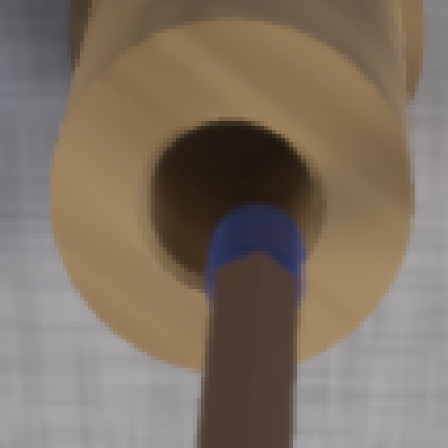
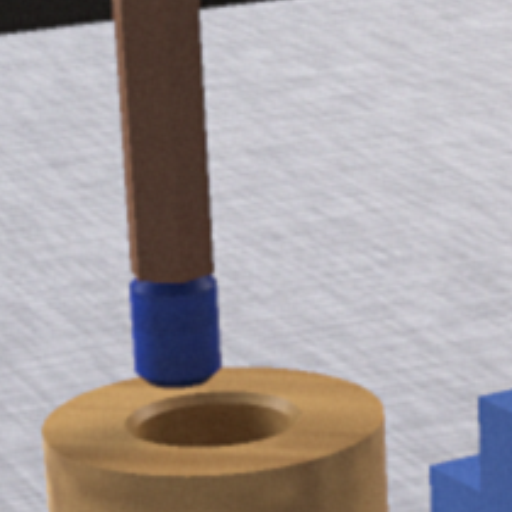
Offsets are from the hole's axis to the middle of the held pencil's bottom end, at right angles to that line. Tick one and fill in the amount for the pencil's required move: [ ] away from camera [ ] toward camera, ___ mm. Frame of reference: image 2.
Toward camera, 0.9 mm

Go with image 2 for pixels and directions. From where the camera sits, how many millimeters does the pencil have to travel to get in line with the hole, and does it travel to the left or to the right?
2.7 mm, to the right
